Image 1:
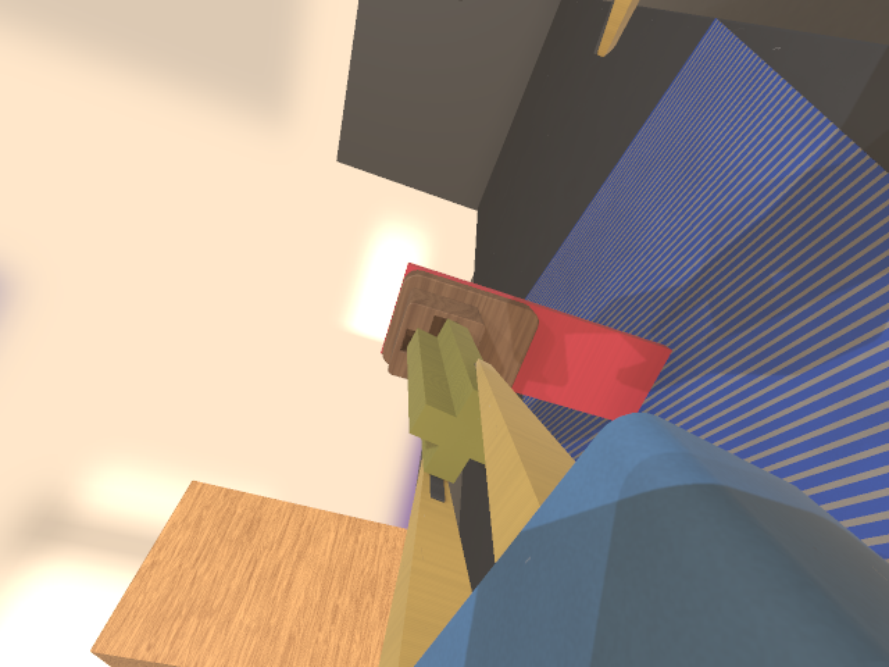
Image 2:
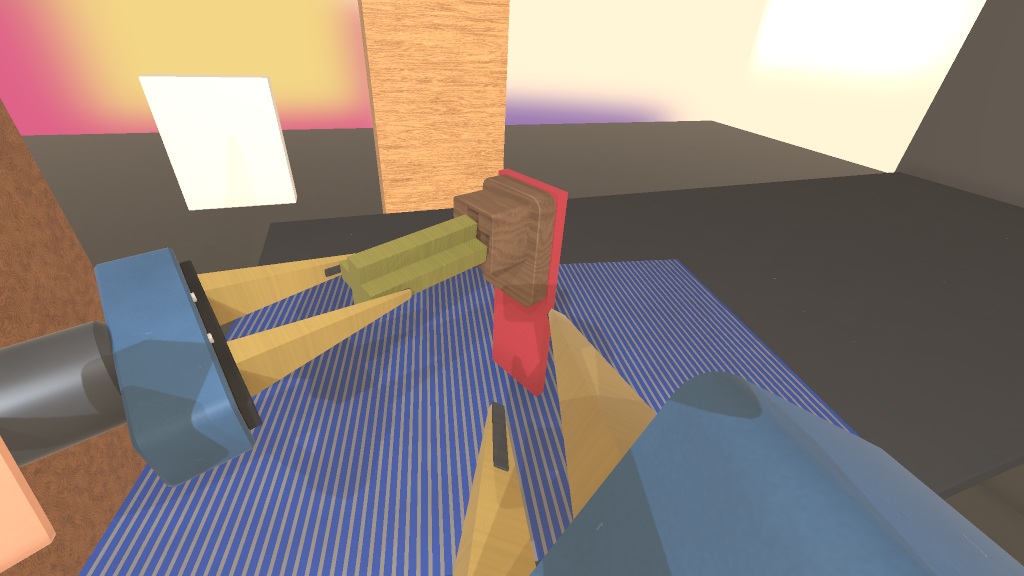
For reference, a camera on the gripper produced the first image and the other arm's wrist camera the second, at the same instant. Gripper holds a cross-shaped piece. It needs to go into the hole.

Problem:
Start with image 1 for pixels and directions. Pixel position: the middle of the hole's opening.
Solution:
[435, 350]
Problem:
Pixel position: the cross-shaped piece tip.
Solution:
[441, 351]
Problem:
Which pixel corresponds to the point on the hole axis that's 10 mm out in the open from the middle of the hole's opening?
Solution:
[436, 356]
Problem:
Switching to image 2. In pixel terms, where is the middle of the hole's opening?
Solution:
[472, 235]
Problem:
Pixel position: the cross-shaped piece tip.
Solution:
[469, 240]
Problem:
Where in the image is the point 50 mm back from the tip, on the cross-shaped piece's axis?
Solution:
[412, 263]
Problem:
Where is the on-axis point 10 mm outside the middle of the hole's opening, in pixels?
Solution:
[461, 238]
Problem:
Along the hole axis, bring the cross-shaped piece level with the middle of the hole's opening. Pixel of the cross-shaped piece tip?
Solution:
[473, 239]
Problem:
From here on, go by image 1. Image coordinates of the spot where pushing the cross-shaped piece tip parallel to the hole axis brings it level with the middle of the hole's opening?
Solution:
[441, 349]
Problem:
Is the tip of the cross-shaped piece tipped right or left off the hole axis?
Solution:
left
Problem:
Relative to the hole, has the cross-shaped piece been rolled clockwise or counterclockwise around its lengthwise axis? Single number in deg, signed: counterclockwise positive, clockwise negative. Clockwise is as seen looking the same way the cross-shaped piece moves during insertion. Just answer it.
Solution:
-10
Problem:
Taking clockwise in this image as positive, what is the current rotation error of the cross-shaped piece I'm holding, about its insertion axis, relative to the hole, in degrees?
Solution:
+10°
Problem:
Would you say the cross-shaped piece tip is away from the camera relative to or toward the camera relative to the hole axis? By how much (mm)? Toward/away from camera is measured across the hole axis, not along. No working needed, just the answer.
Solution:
toward, 0.1 mm
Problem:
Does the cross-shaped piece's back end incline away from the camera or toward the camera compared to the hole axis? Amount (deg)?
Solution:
toward, 1°
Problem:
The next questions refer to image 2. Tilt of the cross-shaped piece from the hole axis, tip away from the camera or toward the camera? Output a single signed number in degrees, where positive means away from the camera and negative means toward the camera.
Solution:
1
